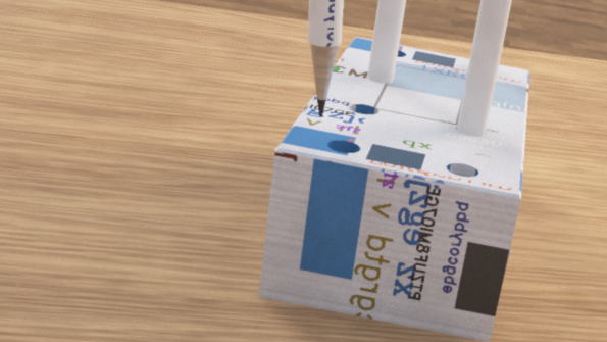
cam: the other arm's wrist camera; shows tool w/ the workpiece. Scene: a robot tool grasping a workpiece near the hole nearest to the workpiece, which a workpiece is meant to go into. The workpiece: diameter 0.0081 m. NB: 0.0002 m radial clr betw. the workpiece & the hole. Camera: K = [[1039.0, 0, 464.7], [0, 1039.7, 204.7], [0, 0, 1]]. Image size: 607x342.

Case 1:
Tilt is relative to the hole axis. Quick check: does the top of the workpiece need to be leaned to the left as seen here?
No.
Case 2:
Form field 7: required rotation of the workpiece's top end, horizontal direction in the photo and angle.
Right, 4.4°
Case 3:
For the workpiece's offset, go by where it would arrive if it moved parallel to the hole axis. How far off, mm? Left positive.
6.8 mm
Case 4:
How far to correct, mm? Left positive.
-6.8 mm
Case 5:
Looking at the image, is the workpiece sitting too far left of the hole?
Yes
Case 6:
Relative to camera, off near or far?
Far
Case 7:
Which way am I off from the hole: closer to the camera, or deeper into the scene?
Deeper into the scene.
